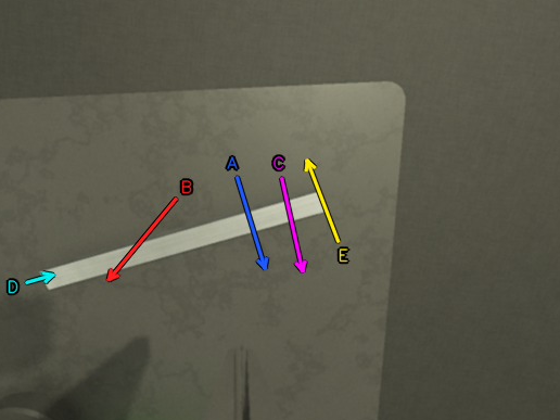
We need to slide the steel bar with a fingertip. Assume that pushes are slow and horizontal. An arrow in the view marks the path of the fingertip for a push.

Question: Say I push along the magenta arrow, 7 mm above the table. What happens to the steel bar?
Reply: It slides, and turns clockwise by about 30° (seen from above).
